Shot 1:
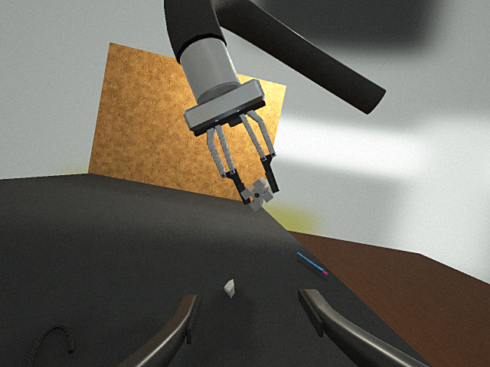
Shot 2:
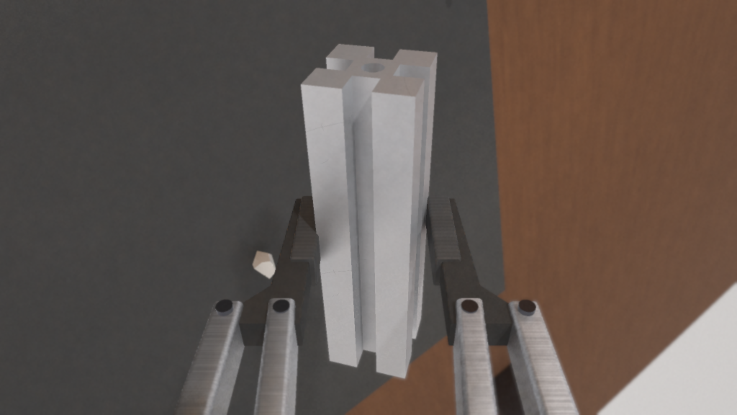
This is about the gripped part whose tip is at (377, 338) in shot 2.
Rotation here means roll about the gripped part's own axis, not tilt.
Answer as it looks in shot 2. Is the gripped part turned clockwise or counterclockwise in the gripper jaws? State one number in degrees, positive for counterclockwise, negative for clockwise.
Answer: -16
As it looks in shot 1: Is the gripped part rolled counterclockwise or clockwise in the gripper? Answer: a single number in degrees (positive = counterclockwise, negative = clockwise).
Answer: +16
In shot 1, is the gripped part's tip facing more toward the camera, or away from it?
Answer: toward
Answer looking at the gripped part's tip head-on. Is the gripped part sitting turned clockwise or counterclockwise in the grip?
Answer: counterclockwise
